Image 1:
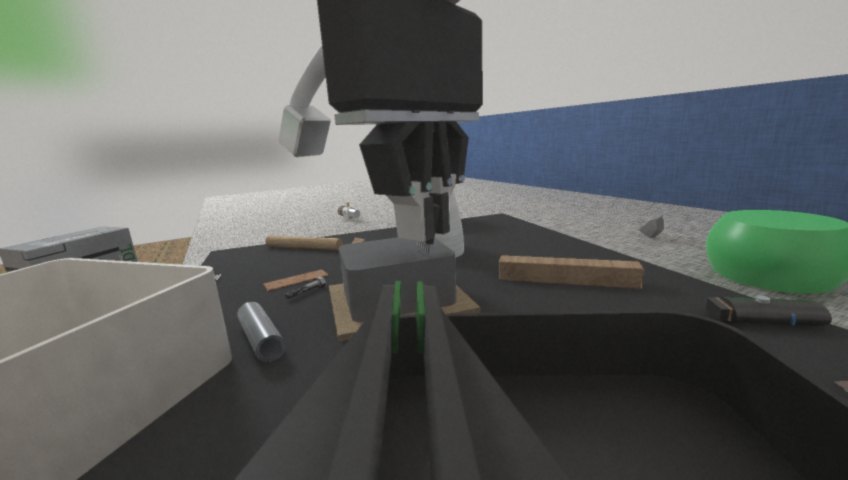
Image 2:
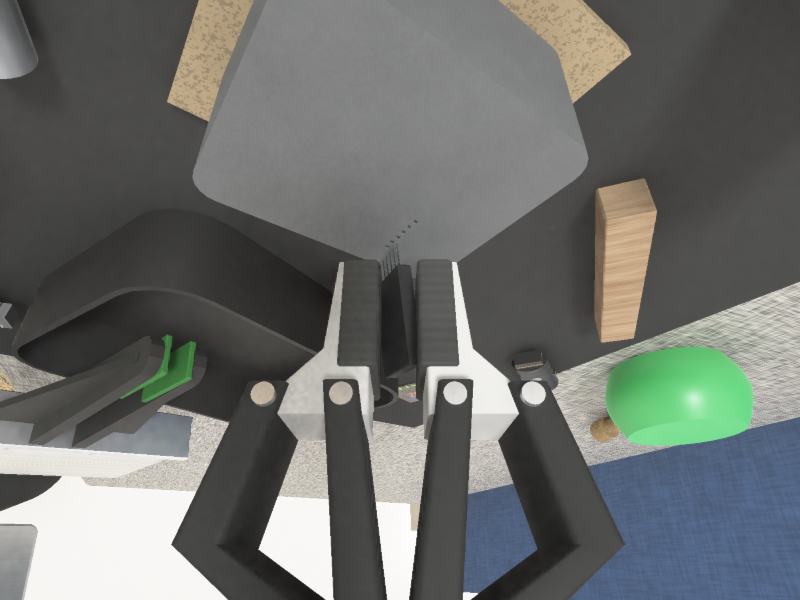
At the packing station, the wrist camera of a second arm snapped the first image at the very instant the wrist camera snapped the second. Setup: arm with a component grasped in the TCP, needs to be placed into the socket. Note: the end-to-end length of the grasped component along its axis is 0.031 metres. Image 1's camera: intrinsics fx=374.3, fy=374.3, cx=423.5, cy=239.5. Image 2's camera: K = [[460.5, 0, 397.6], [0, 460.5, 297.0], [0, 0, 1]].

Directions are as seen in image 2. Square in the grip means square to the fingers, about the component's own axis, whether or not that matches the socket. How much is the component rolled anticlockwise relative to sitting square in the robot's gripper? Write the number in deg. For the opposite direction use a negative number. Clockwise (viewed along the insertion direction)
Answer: -22
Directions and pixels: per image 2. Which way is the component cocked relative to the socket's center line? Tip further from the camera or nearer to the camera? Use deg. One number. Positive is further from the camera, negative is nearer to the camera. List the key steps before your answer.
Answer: If it were straight, the component would be seen about 54° from end-on
It's seen about 65° from end-on
Its tail end leans 65 - 54 = 11° further from the camera, so its tip points nearer to the camera
Final answer: -11
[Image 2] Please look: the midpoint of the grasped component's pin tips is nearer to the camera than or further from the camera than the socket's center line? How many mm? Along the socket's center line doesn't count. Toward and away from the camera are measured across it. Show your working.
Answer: Image 2: tip at (389, 254), socket at (400, 234)
Image 1: tip at (422, 249), socket at (421, 252)
Let g be the gap along the axis, d the offset away from image 2's camera, and s the offset to the right in image 2
s ≈ -2.9 mm
In image 2 it looks 5.2 mm out along the axis: 0.79 g + 0.62 d + 0.01 s = 5.2
In image 1 it looks 2.1 mm out along the axis: 0.95 g - 0.19 d + 0.23 s = 2.1
Solving: g = 3.7 mm, d = 3.8 mm
Final answer: 3.8 mm further
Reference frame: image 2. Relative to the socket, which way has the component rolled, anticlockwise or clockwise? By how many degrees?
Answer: 14° anticlockwise
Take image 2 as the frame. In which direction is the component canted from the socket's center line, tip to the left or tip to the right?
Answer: Left
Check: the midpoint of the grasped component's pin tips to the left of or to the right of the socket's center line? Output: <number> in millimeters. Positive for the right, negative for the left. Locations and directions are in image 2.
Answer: -2.9
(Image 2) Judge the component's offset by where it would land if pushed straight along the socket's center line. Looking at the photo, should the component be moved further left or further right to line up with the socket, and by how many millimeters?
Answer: Further right, 2.9 mm
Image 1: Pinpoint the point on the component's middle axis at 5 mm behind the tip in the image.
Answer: (423, 242)
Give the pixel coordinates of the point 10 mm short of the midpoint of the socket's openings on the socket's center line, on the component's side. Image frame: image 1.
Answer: (420, 238)
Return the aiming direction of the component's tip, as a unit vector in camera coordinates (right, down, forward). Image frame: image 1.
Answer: [-0.17, 0.94, 0.29]
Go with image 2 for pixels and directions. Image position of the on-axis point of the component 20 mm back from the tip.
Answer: (397, 327)
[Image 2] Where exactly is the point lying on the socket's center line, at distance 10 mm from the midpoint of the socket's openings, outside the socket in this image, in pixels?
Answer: (400, 266)
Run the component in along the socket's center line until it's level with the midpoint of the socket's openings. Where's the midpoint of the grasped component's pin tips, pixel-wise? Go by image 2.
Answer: (389, 243)
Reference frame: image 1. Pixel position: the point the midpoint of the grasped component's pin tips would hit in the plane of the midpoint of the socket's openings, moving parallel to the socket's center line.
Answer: (422, 254)
